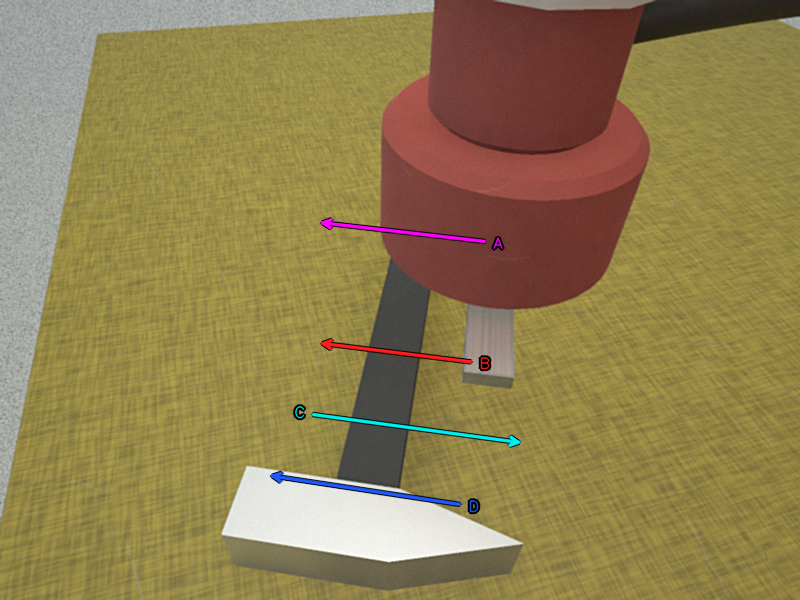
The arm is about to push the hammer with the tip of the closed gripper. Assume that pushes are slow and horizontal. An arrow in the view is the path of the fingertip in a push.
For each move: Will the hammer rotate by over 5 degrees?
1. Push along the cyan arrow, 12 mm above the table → Yes
